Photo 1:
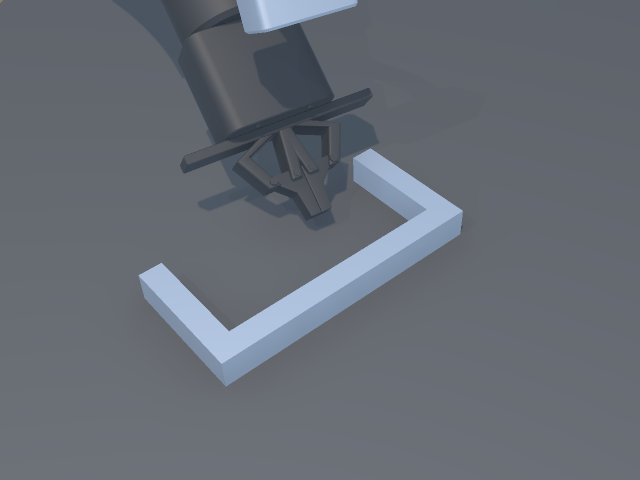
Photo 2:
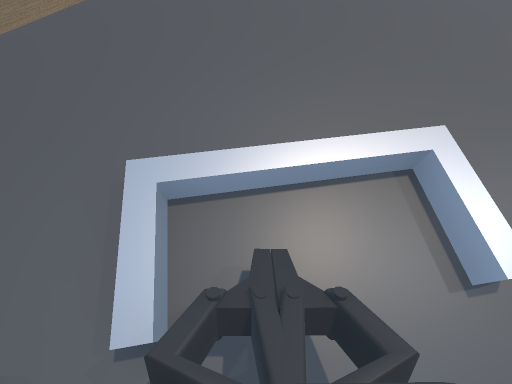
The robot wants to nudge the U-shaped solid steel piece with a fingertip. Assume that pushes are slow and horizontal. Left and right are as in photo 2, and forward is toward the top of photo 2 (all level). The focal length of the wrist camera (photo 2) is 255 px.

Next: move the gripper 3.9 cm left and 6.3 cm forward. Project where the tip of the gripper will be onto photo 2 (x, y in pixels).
[194, 142]

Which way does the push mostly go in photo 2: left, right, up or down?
up

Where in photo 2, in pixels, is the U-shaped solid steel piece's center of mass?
[303, 191]

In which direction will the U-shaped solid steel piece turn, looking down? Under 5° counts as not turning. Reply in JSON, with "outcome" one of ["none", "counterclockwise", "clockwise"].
{"outcome": "clockwise"}
